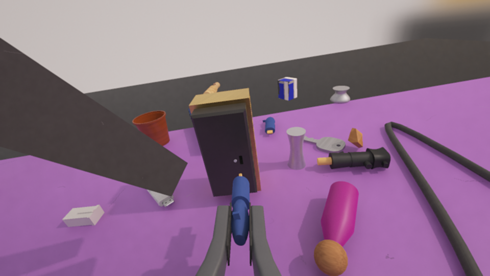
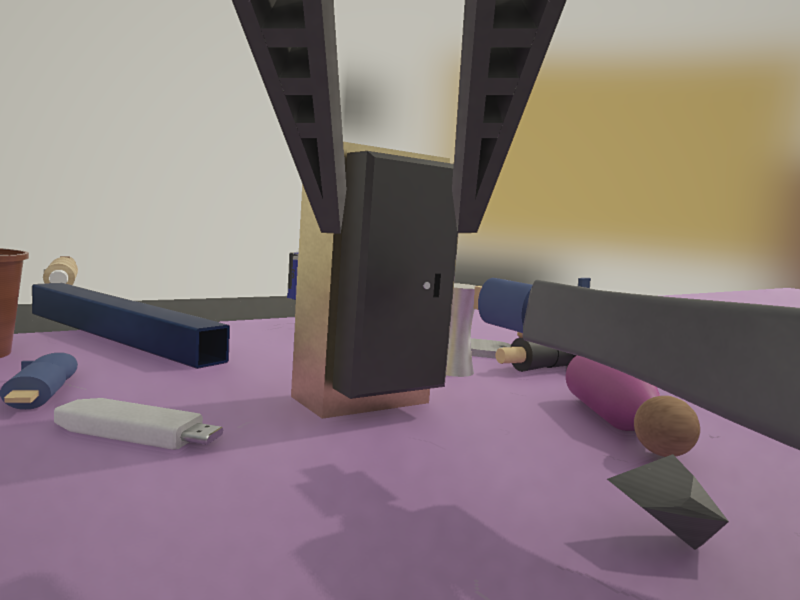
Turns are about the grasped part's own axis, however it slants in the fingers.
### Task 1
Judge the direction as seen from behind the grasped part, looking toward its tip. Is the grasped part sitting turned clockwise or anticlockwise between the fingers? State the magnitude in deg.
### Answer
anticlockwise, 10.8°

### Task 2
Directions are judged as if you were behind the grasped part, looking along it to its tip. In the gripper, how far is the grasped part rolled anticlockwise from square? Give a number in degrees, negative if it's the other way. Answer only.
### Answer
10.8

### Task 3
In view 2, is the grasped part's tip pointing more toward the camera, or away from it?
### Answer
away

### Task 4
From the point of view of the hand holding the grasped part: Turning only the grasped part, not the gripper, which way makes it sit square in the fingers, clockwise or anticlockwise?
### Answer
clockwise
